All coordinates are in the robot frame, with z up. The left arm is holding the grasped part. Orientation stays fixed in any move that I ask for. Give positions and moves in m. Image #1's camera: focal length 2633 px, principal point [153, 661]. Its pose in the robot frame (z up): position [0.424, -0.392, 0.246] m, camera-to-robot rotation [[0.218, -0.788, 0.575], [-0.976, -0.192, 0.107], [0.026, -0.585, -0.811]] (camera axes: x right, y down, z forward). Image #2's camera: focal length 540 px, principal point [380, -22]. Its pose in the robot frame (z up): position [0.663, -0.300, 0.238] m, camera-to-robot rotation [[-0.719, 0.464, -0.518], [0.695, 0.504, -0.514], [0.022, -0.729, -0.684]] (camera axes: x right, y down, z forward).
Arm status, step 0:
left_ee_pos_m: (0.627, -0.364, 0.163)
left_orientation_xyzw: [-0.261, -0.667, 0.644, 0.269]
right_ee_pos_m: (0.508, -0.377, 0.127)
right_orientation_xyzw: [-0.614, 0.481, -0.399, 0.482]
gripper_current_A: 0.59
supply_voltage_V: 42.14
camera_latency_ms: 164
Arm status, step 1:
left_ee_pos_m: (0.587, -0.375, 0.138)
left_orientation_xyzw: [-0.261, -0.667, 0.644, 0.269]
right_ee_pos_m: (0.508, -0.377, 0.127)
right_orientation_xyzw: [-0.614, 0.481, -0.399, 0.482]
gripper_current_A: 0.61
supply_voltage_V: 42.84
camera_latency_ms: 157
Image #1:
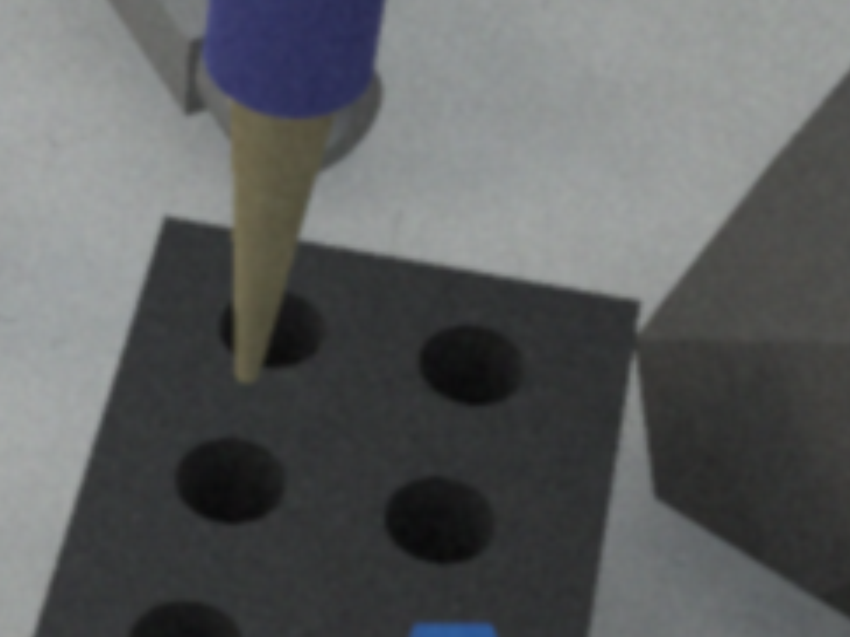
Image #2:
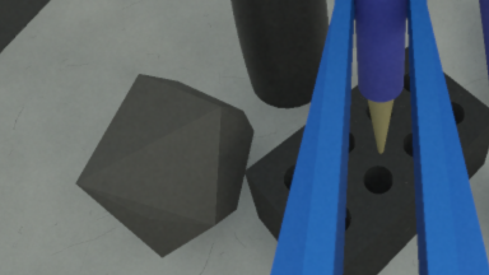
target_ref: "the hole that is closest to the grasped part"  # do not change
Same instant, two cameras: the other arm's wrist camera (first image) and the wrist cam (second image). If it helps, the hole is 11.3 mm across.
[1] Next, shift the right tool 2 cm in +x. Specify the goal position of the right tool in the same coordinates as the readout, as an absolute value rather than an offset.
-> (0.528, -0.377, 0.127)

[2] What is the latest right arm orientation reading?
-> [-0.614, 0.481, -0.399, 0.482]
